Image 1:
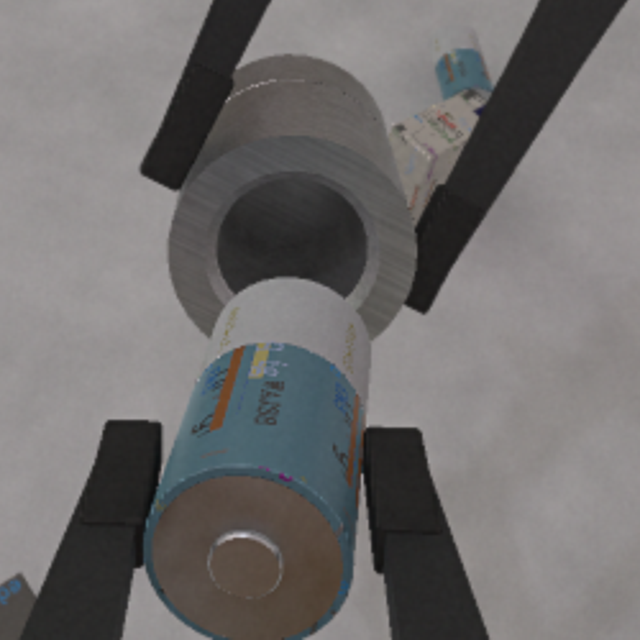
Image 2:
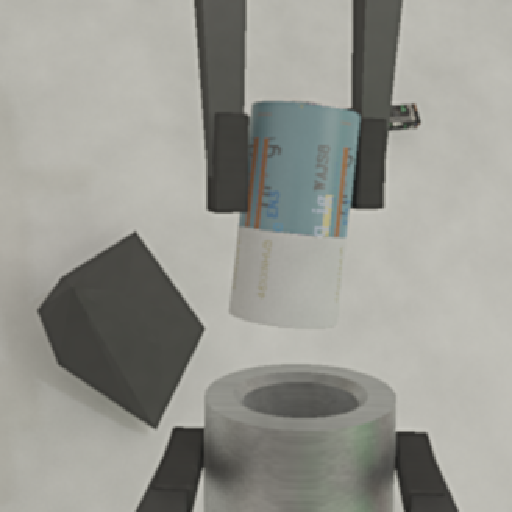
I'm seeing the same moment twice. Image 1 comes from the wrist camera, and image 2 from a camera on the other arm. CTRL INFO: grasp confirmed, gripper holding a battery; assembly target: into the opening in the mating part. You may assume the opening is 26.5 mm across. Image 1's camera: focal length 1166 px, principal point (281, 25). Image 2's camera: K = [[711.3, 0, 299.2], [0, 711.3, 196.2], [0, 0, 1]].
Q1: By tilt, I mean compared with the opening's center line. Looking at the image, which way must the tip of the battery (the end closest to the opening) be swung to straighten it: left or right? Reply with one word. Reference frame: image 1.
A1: left
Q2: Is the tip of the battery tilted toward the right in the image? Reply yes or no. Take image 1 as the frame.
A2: yes
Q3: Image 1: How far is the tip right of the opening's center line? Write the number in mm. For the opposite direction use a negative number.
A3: -0.4
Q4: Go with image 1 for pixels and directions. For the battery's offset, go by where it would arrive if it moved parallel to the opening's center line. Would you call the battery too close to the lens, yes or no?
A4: No
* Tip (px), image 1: (291, 349)
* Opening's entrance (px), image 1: (292, 254)
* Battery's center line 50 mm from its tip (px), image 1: (246, 560)
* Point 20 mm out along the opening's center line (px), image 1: (293, 307)
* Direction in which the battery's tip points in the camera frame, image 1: [0.12, -0.24, 0.96]
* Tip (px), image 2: (282, 318)
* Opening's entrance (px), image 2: (300, 392)
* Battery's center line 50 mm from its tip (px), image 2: (305, 109)
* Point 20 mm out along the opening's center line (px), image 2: (302, 305)
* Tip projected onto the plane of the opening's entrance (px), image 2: (282, 379)
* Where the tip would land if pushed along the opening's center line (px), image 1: (290, 308)
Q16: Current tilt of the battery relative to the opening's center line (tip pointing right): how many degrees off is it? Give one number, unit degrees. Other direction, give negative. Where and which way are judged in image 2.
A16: -5
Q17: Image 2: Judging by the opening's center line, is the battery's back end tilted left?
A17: No
